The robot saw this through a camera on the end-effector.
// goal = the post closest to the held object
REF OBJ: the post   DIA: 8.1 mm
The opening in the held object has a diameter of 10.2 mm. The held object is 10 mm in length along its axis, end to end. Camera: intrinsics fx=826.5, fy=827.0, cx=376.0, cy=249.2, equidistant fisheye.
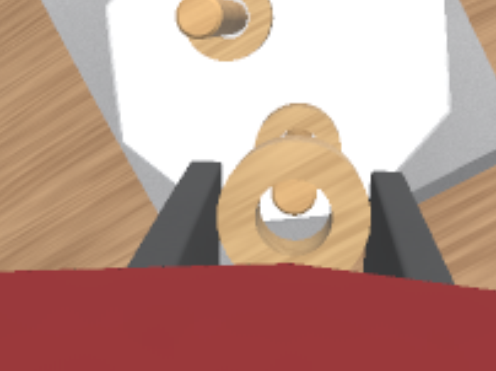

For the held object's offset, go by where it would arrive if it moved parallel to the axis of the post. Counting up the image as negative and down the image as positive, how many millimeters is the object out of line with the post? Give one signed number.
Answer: -3.6 mm

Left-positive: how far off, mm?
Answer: -0.7 mm
